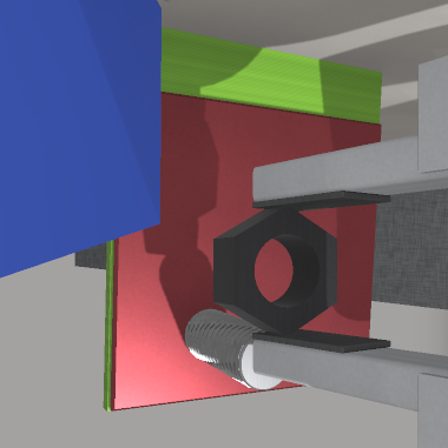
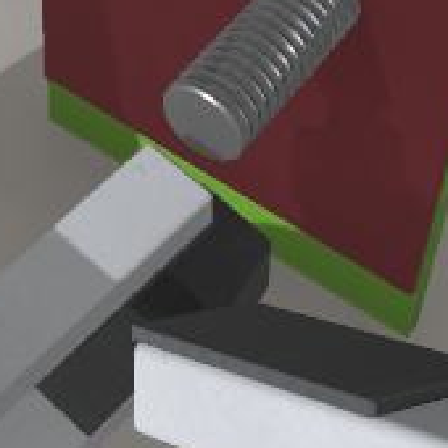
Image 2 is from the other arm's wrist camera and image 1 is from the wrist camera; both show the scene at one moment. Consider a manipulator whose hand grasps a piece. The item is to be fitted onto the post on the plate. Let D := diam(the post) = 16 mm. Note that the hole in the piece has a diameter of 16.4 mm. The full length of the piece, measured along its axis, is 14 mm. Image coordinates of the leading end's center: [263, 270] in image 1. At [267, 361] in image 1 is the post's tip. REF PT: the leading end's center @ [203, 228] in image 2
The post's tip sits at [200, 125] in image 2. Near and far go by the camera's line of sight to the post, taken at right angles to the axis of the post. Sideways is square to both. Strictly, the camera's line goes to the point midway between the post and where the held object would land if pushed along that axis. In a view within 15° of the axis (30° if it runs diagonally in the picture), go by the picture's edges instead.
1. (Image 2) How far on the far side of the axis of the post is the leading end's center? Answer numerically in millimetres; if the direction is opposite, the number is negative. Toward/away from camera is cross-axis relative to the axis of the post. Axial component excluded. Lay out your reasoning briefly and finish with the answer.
Image 2: leading end at [203, 228], post at [200, 125]
Image 1: leading end at [263, 270], post at [267, 361]
Let g be the gap along the axis, d the offset away from image 2's camera, and s the offset to the right in image 2
s ≈ 11.5 mm
In image 2 it looks 12.3 mm out along the axis: 0.85 g + 0.52 d - 0.01 s = 12.3
In image 1 it looks -19.5 mm across the axis (down is positive): -1.0 d + 0.09 s = -19.5
Solving: g = 2.0 mm, d = 20.5 mm
Answer: 20.5

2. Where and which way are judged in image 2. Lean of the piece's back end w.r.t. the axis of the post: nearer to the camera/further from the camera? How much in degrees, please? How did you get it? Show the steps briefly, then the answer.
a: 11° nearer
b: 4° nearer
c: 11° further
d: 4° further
If it were straight, the piece would be seen about 61° from end-on
It's seen about 65° from end-on
Its back end leans 65 - 61 = 4° further from the camera, so its leading end points nearer to the camera
Answer: d

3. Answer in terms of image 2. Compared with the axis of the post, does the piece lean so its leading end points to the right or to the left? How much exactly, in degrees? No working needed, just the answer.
7° left
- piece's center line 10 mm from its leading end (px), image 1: [280, 270]
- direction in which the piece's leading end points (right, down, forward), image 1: [-0.45, 0.00, 0.90]
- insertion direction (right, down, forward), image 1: [-0.52, -0.09, 0.85]
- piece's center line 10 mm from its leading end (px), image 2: [172, 275]
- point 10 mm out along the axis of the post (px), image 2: [163, 166]
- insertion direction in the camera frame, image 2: [0.57, -0.56, 0.60]
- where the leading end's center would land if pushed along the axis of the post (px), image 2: [210, 220]
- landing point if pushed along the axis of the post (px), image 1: [259, 269]

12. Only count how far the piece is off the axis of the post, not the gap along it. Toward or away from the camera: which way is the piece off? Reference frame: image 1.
Toward the camera

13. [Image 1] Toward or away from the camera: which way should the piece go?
Away from the camera
